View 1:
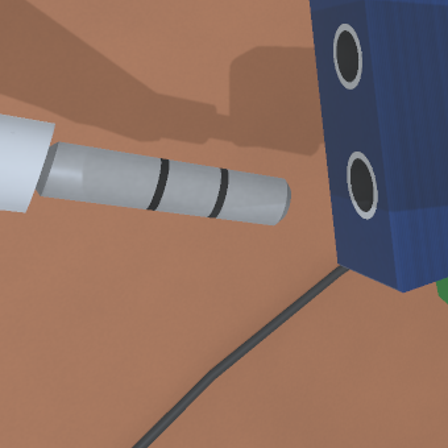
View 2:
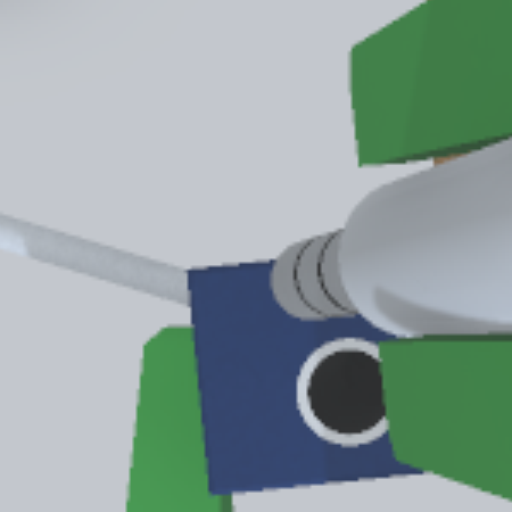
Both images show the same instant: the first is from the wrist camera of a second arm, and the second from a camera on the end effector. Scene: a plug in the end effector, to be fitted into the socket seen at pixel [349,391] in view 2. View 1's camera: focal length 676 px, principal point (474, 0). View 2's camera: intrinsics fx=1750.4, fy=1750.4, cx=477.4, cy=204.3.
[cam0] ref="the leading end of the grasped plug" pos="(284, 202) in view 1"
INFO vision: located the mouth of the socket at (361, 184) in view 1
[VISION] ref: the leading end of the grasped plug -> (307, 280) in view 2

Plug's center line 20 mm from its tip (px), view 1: (131, 180)
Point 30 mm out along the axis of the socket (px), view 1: (111, 244)
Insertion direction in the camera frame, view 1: [0.81, -0.06, 0.58]
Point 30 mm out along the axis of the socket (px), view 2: (306, 423)
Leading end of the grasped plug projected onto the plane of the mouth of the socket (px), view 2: (318, 279)
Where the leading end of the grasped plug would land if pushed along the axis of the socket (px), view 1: (334, 190)
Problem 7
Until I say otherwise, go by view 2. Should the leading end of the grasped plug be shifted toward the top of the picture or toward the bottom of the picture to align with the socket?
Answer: Down
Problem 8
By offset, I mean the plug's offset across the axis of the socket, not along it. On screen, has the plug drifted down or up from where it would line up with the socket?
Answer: Up
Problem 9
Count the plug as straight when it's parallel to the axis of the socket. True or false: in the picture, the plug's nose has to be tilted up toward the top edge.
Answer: True
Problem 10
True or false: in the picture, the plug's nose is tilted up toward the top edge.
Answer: False
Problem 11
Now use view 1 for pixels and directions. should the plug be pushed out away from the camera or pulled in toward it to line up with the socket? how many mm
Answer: pulled in toward the camera, 9.8 mm
